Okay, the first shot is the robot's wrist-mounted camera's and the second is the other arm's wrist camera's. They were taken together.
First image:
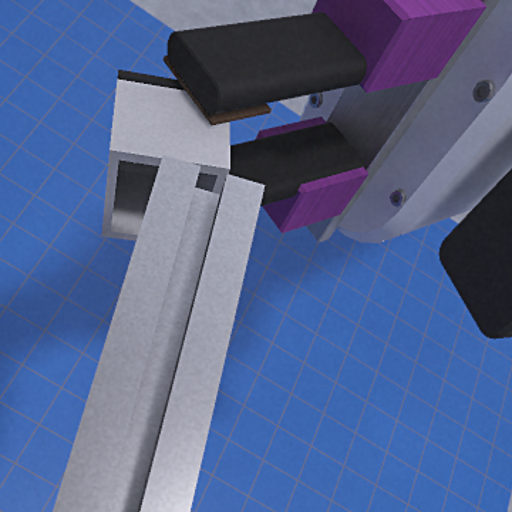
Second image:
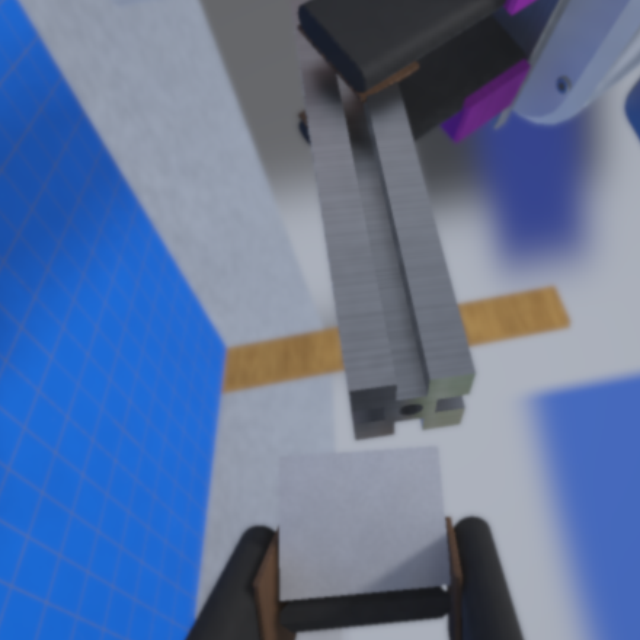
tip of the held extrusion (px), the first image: (202, 205)
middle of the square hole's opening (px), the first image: (160, 205)
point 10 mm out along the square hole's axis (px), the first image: (158, 240)
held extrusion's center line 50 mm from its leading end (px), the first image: (142, 430)
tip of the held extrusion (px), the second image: (410, 409)
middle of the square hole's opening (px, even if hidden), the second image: (361, 463)
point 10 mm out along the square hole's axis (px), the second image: (358, 409)
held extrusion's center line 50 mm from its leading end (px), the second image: (367, 197)
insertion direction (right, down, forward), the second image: [0.08, 0.96, -0.28]
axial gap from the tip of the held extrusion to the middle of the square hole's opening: 7.4 mm
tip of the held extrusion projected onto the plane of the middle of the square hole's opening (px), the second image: (414, 452)
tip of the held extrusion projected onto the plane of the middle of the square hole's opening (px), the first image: (203, 179)
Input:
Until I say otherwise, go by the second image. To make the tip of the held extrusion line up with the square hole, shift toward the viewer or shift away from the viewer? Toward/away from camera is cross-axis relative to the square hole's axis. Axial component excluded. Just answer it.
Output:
away
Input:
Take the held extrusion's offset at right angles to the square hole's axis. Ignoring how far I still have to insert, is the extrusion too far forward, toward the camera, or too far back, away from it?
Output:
It's too far forward.
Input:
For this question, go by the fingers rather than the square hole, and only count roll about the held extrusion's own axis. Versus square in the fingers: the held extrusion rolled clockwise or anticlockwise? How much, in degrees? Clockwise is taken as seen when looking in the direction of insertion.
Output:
clockwise, 6 degrees
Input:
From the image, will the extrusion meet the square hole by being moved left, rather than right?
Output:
Yes
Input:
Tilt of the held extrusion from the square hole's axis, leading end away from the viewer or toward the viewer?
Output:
toward
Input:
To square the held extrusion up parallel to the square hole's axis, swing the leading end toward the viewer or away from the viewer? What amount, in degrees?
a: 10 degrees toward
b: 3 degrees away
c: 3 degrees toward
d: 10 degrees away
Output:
d
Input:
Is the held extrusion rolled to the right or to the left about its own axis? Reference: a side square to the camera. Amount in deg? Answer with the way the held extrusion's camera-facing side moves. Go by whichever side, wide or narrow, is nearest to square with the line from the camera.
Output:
right, 7 degrees
